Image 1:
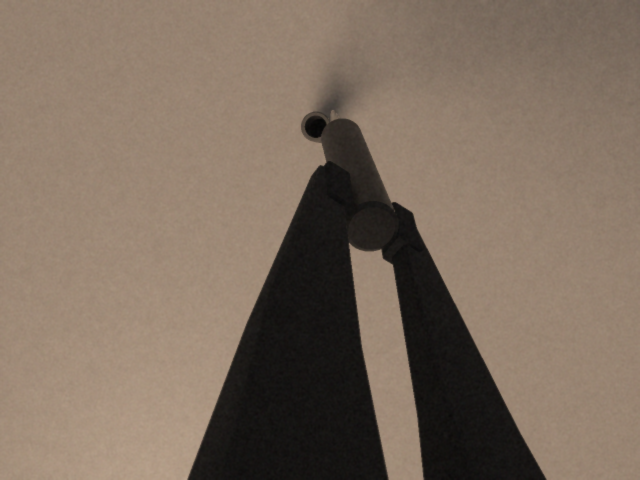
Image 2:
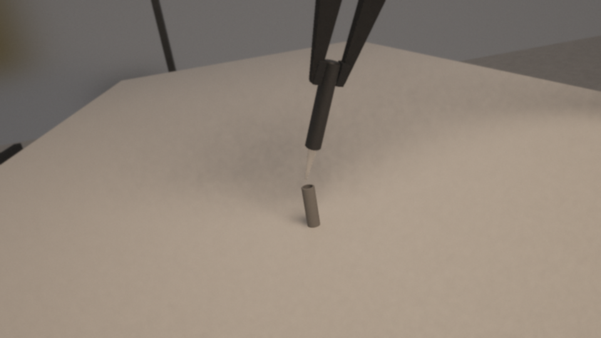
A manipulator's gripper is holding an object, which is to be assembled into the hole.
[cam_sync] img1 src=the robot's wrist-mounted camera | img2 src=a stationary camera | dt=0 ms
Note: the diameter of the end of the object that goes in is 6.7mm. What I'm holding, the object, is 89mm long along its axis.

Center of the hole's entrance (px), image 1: (315, 126)
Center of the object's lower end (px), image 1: (332, 111)
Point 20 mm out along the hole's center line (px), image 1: (312, 124)
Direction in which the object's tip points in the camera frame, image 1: [-0.08, -0.43, 0.90]
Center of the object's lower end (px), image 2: (305, 180)
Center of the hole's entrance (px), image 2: (307, 186)
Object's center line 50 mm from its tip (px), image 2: (319, 116)
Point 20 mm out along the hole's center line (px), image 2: (303, 160)
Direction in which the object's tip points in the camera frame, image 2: [-0.20, 0.90, 0.38]
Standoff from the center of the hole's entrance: 2 mm
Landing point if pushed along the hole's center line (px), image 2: (305, 183)
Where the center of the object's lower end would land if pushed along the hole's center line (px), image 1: (333, 112)
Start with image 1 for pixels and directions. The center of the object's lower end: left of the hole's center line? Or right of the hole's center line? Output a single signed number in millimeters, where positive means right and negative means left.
+6
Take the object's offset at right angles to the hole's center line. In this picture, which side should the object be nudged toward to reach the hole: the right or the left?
It should be nudged toward the left.
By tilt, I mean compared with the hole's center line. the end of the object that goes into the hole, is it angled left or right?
left
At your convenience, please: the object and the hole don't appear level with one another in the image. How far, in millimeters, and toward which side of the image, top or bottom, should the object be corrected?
Toward the bottom, 5 mm
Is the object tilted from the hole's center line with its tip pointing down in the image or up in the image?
Up
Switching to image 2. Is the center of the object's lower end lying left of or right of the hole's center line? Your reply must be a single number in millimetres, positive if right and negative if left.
-1
